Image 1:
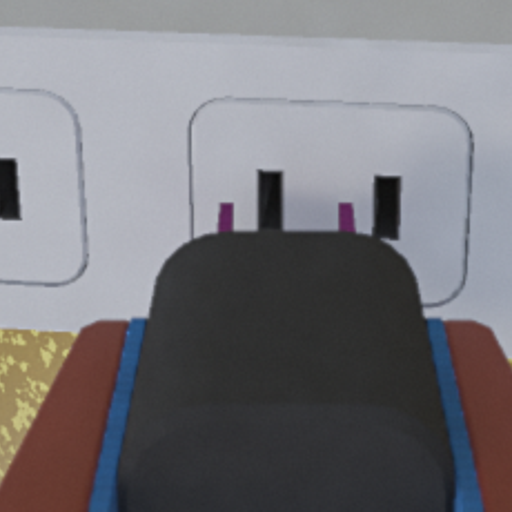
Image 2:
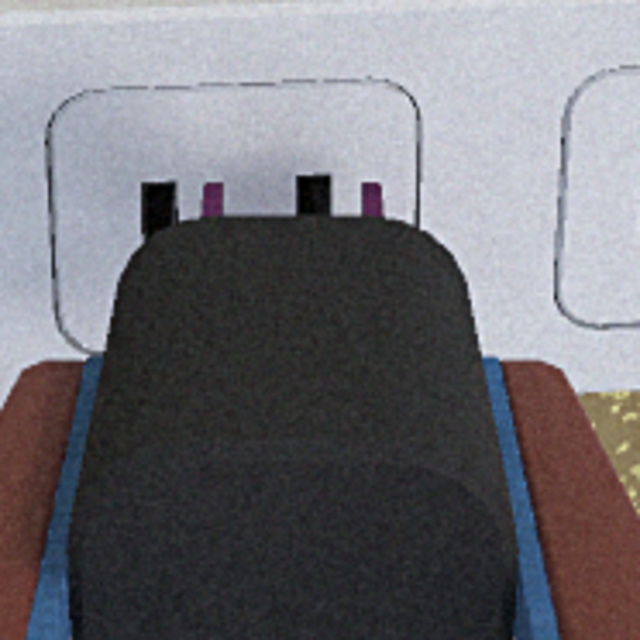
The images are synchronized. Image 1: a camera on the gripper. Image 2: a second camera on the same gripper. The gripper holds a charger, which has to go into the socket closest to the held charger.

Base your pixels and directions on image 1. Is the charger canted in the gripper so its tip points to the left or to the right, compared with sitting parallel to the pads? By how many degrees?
0°
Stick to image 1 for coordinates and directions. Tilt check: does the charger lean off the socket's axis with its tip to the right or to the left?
left
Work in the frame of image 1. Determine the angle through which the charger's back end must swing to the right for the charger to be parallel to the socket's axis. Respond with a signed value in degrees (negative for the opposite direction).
-6
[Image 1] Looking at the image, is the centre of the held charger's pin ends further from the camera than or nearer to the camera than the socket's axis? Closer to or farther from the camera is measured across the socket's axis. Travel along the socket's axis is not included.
further
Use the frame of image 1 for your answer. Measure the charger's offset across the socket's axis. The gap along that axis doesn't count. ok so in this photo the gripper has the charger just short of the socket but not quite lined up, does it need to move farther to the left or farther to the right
farther to the right
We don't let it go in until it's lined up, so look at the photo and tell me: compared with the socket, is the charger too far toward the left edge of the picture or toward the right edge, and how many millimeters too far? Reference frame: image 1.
Toward the left edge, 4 mm
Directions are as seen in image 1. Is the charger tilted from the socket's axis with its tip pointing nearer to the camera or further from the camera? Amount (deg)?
1° further
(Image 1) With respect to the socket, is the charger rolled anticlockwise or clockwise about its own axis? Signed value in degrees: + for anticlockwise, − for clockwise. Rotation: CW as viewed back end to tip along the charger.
0
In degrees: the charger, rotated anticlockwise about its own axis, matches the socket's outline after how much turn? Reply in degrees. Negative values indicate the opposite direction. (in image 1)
0
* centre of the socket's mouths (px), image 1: (328, 205)
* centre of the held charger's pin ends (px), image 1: (286, 227)
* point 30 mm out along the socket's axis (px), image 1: (305, 379)
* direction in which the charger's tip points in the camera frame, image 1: [0.00, -0.30, 0.95]
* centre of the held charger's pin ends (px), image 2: (292, 215)
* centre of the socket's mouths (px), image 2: (237, 220)
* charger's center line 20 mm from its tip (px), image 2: (292, 358)
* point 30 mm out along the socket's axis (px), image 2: (267, 447)
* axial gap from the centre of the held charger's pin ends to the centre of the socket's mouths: 2 mm
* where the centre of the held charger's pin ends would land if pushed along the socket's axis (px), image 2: (289, 201)
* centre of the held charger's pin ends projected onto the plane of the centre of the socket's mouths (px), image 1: (288, 215)
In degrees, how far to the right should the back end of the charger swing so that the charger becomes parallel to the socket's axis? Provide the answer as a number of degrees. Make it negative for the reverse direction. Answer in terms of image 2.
6
